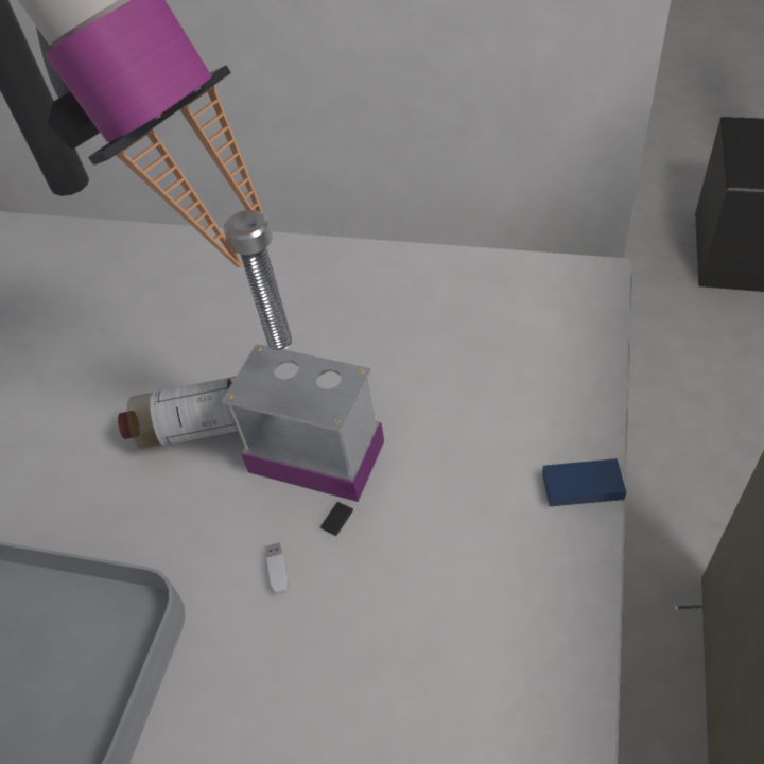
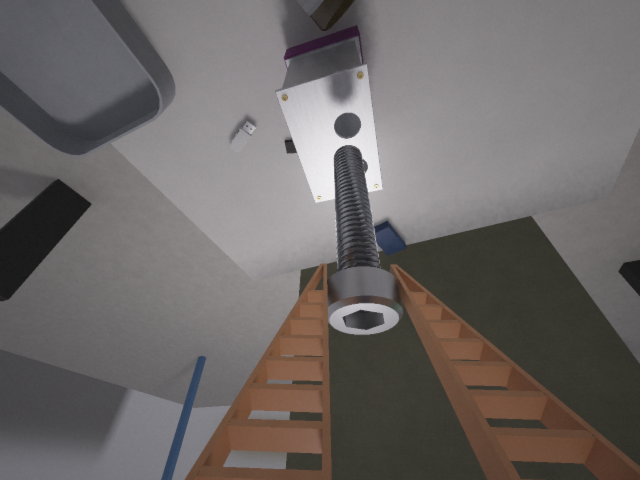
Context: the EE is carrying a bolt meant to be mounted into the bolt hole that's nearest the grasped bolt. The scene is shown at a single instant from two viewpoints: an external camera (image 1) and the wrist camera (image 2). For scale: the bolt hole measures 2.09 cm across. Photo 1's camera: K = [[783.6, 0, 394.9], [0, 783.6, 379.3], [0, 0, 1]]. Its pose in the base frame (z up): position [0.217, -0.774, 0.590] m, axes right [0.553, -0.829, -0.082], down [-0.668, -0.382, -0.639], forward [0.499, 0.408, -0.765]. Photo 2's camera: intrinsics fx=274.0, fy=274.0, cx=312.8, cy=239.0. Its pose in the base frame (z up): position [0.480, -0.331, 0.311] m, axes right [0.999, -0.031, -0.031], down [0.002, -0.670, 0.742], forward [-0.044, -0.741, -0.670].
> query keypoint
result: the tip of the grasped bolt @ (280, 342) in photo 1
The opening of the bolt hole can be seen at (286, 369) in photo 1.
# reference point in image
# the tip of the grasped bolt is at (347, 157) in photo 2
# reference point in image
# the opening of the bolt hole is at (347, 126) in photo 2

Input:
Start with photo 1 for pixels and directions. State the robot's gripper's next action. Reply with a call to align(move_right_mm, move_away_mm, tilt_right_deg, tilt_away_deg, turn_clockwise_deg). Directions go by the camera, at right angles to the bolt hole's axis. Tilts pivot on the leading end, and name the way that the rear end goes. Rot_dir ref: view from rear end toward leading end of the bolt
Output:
align(-1.6, 4.5, 0, 0, 0)
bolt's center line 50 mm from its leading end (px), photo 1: (267, 297)
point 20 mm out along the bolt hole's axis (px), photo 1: (281, 353)
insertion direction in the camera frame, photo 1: [0.08, 0.64, 0.76]
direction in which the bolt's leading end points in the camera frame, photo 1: [0.09, 0.64, 0.76]
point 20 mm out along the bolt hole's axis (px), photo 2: (348, 139)
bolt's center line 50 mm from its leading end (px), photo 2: (352, 204)
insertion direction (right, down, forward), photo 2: [0.03, -0.74, 0.67]
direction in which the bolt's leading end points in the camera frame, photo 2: [0.03, -0.74, 0.67]
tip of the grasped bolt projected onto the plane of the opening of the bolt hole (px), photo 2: (345, 131)
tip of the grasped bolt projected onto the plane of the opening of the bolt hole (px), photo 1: (288, 372)
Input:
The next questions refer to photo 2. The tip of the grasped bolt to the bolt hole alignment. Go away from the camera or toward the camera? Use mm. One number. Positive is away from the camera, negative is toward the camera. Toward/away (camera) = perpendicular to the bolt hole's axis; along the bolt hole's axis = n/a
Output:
-4
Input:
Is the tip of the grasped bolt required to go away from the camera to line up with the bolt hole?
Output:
no
